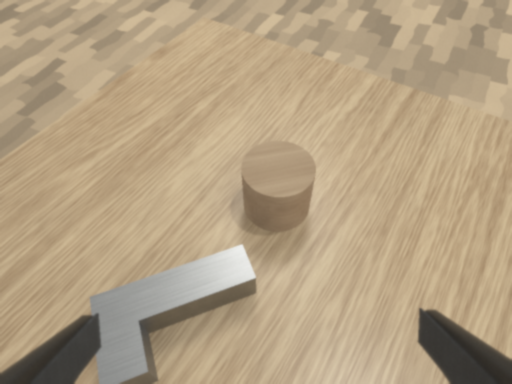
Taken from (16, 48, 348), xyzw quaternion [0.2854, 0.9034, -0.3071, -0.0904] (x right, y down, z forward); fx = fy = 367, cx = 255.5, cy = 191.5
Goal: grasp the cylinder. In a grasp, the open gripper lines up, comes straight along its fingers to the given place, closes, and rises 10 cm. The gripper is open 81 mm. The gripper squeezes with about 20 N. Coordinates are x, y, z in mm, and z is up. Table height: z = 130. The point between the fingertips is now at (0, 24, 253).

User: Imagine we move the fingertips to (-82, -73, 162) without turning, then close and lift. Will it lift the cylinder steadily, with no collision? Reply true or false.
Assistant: true

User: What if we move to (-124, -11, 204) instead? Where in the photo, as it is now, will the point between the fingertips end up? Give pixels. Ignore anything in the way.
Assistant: (413, 161)

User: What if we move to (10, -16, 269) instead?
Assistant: (141, 206)

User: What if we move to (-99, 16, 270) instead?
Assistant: (496, 109)

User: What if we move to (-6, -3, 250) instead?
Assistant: (221, 245)

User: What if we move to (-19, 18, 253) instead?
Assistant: (302, 271)

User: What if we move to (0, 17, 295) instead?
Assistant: (235, 219)
